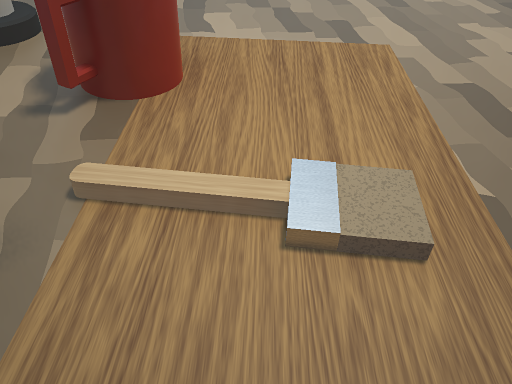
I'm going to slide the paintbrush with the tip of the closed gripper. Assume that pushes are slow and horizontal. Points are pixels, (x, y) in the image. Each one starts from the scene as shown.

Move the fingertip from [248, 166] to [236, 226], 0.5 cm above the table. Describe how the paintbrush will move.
It slides, and turns counterclockwise by about 30° (seen from above).

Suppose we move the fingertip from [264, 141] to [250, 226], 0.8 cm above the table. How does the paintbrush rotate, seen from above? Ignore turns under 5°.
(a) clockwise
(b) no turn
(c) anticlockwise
c

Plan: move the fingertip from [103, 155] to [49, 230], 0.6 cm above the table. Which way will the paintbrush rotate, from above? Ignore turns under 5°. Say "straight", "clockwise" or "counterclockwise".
counterclockwise

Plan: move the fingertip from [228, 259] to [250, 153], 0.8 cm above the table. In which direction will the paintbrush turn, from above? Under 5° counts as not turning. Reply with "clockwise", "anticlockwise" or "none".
clockwise

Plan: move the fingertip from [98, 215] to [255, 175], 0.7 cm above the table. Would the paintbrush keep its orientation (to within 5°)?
No.

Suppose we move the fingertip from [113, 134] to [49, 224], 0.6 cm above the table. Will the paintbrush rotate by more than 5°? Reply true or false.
true

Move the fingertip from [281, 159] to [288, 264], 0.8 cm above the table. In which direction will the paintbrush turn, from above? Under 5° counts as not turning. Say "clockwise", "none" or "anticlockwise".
anticlockwise
